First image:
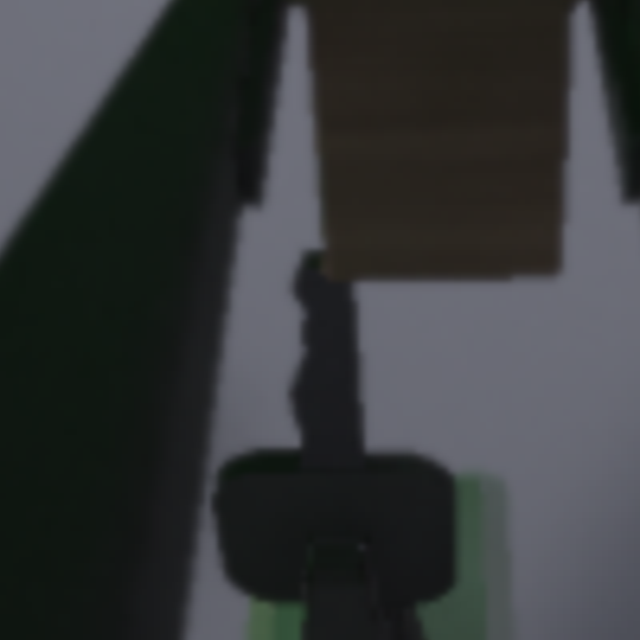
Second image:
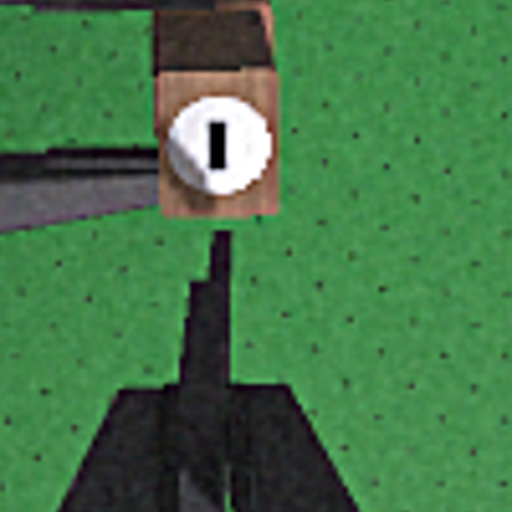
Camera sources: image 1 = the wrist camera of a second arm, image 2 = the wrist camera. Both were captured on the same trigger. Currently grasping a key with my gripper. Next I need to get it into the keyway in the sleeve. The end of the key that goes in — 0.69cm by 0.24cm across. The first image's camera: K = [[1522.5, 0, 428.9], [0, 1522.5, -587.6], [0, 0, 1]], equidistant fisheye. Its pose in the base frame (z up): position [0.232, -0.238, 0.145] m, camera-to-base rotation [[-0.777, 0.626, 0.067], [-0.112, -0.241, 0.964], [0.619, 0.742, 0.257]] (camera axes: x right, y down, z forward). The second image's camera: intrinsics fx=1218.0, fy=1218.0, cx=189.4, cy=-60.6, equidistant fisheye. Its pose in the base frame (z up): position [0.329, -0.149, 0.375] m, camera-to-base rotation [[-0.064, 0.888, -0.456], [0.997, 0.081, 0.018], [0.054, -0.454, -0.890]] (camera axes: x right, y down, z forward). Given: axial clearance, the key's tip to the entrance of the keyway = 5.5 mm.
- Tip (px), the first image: [314, 259]
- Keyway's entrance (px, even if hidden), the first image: [442, 219]
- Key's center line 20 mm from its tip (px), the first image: [326, 404]
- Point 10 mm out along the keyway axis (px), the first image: [443, 294]
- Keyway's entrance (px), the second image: [218, 145]
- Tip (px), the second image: [223, 245]
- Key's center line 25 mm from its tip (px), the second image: [215, 343]
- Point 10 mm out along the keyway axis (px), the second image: [220, 174]
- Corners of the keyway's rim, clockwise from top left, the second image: [207, 119], [228, 118], [229, 171], [208, 172]
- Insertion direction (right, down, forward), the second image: [0.00, -0.18, 0.98]
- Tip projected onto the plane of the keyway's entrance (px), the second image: [222, 227]
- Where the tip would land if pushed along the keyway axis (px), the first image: [310, 217]
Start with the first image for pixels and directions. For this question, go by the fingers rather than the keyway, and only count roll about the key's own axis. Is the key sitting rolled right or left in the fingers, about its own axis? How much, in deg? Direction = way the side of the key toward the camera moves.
0 degrees
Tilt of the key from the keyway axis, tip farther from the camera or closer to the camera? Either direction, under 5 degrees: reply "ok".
ok
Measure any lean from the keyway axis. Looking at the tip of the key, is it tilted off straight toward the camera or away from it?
Away
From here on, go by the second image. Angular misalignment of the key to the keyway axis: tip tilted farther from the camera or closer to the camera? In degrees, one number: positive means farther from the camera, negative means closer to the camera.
0
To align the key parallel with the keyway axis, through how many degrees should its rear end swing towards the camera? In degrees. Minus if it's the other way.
0
